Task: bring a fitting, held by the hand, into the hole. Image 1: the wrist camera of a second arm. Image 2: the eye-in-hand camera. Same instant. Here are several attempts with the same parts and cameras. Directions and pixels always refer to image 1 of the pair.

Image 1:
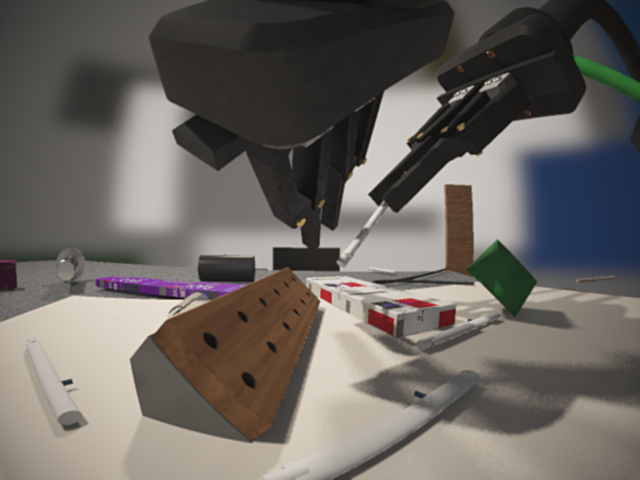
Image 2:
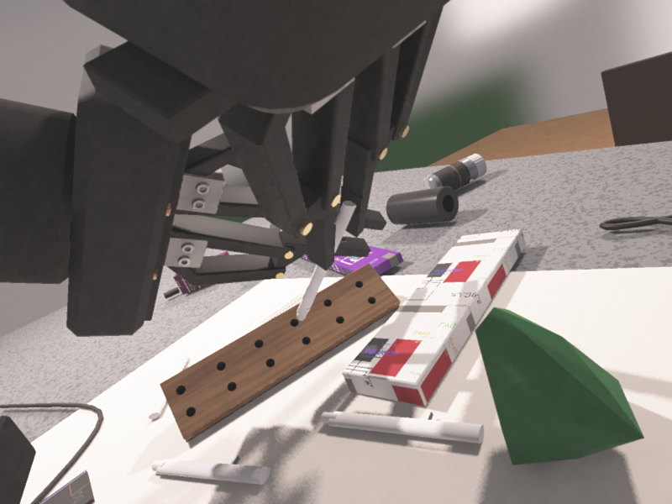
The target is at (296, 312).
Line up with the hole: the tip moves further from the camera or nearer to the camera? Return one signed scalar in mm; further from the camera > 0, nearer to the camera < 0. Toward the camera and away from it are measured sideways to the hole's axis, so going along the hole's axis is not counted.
+1.3
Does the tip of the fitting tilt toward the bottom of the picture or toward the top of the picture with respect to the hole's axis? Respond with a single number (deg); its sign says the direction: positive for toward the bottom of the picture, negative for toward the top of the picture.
+8
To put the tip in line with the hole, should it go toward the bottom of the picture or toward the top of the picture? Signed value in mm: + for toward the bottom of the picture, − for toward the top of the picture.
+2.1

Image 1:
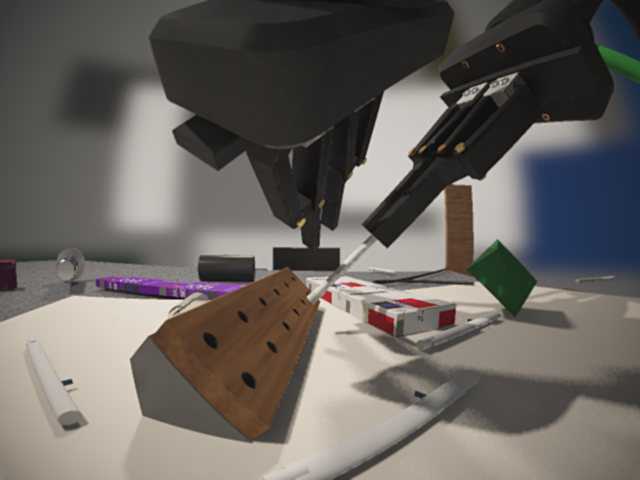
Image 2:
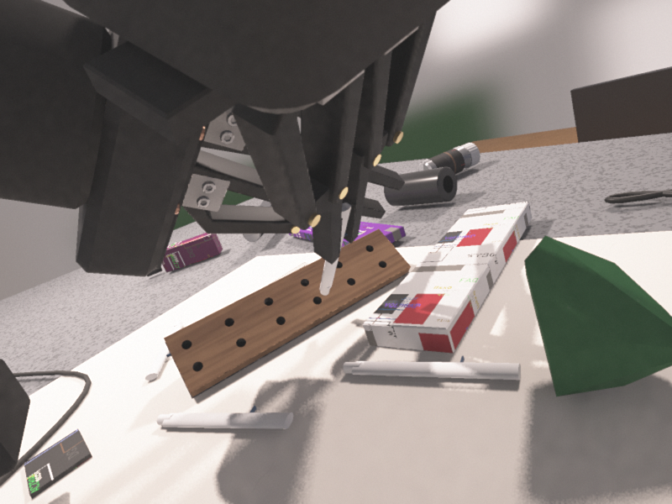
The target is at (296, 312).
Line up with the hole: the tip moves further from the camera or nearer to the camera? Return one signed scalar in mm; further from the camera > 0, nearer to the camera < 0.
-3.6
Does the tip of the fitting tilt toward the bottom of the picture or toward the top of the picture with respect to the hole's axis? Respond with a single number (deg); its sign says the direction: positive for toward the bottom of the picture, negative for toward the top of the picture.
+1

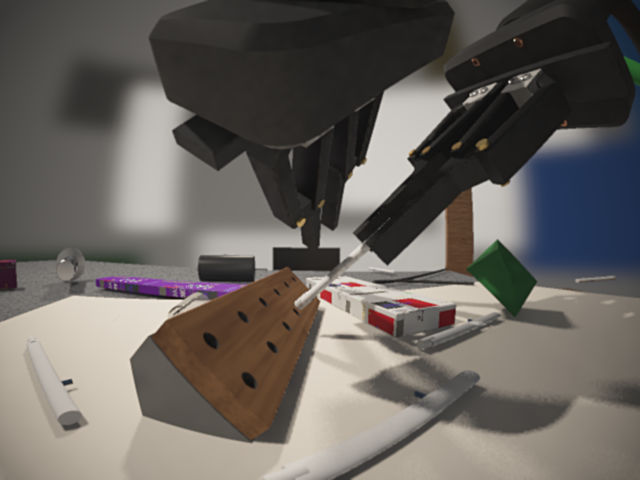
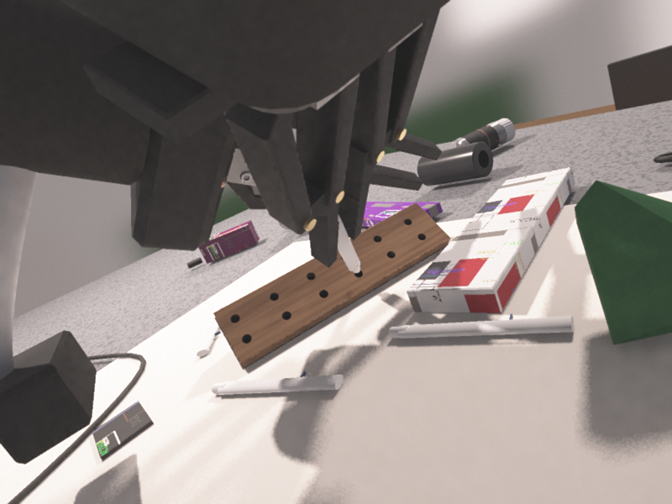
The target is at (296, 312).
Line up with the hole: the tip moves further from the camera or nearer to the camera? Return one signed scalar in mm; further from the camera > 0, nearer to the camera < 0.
+0.8
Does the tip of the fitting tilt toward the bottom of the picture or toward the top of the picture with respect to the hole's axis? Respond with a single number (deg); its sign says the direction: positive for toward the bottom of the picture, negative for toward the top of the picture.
-2
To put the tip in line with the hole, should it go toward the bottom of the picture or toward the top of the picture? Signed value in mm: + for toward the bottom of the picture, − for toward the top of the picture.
+1.7

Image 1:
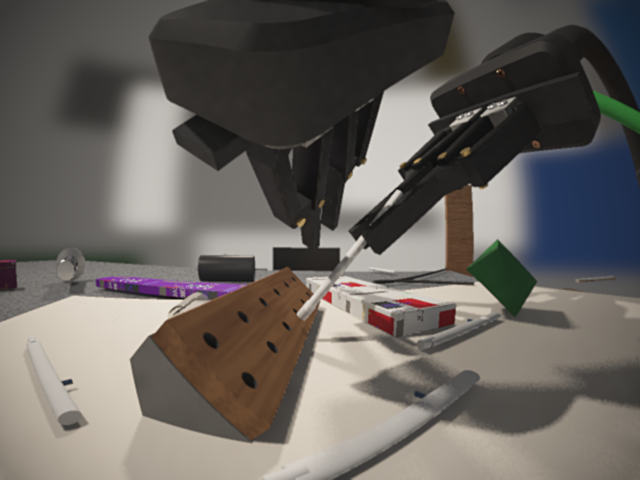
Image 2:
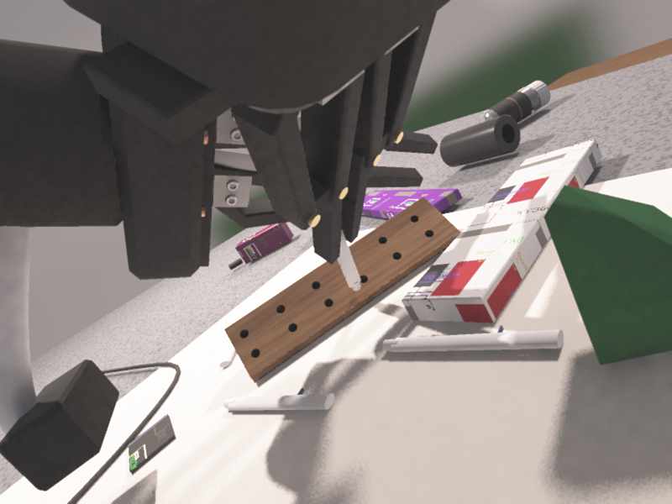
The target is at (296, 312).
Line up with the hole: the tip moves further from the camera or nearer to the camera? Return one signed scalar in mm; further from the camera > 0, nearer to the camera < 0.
+6.1
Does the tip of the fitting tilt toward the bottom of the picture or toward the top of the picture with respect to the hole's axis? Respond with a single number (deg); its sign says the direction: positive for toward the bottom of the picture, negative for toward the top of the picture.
+7
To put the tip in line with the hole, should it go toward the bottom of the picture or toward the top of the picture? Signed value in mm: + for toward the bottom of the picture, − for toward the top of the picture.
-3.0
